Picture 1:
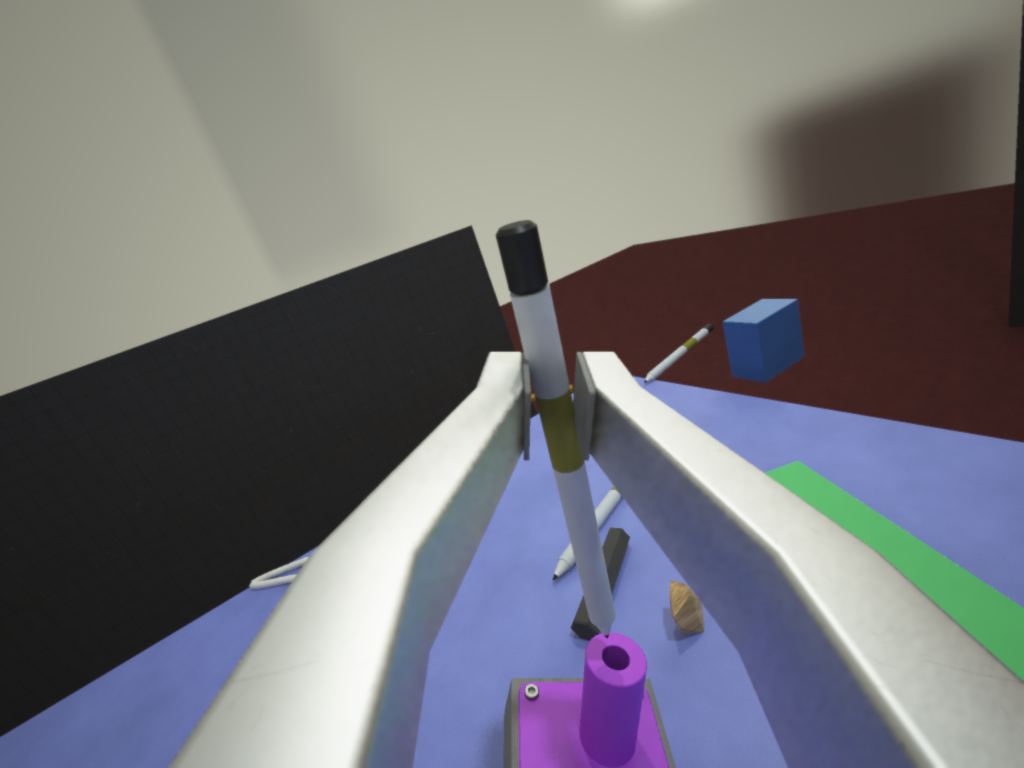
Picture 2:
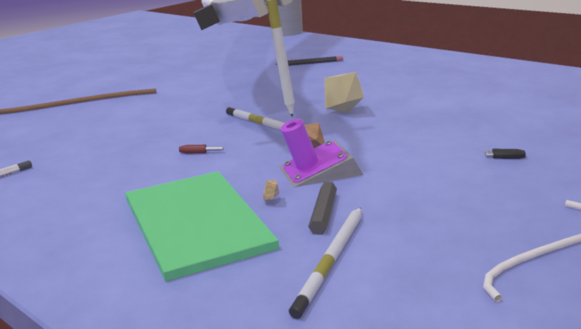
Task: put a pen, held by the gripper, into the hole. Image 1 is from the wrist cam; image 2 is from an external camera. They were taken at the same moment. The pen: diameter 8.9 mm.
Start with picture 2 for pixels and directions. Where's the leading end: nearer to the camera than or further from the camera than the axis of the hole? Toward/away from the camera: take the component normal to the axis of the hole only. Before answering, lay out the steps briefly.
Picture 2: leading end at [292, 116], hole at [291, 124]
Picture 1: leading end at [607, 637], hole at [615, 657]
Let g be the gap along the axis, d the offset away from picture 2's camera, and s the offset to the right in picture 2
s ≈ 3.5 mm
In picture 2 it looks 6.2 mm out along the axis: 0.91 g + 0.41 d = 6.2
In picture 1 it looks 5.3 mm out along the axis: 0.64 g - 0.76 d - 0.12 s = 5.3
Solving: g = 7.4 mm, d = -1.3 mm
Answer: Nearer
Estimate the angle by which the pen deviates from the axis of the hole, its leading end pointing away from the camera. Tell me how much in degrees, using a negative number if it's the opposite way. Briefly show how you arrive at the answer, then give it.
If it were straight, the pen would be seen about 66° from end-on
It's seen about 76° from end-on
Its rear end leans 76 - 66 = 10° further from the camera, so its leading end points nearer to the camera
Answer: -10
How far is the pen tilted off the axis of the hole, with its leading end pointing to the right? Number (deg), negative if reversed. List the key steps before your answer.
Leading end at [292, 116]
50 mm back along its center line: [282, 60]
If it were straight, that would be at [271, 66]
The difference has a component of 12.2 px to the right
At about 1.18 px/mm, that's 12.2 / 1.18 = 10.3 mm
Its rear end leans asin(10.3 / 50) = 12° that way, so its leading end points to the left
Answer: -12
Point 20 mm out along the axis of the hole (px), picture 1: [620, 613]
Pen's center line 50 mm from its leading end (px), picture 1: [584, 535]
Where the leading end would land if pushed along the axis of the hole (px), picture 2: [295, 123]
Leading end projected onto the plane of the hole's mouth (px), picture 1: [605, 652]
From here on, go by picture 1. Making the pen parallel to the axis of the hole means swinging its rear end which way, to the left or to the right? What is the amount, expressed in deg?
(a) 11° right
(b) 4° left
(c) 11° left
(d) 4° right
a
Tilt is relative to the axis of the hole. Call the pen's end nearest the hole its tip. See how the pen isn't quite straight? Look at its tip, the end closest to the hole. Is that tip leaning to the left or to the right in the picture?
Right
